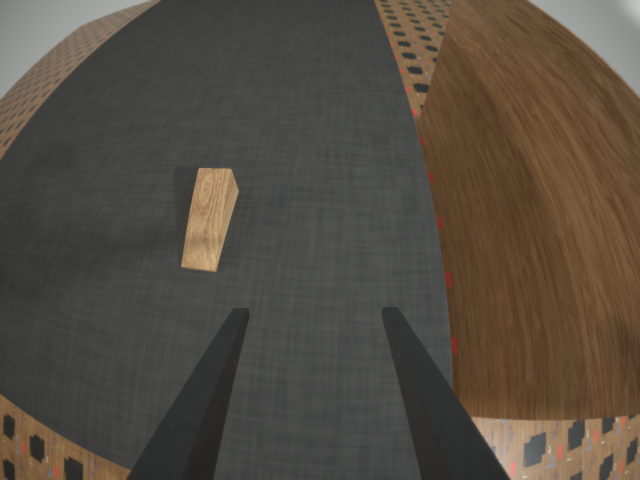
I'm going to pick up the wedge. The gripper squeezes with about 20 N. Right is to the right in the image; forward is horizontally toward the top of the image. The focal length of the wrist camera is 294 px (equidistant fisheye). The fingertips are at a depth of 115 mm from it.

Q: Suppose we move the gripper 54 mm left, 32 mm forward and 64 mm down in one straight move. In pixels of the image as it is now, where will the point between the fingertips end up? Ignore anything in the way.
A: (233, 287)

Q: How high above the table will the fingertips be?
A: 12 mm

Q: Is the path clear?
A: Yes.

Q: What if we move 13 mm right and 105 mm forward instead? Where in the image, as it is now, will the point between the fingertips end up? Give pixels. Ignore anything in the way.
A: (338, 133)

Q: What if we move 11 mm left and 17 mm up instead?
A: (282, 299)

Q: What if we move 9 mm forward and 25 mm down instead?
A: (315, 308)

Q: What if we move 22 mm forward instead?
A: (315, 263)
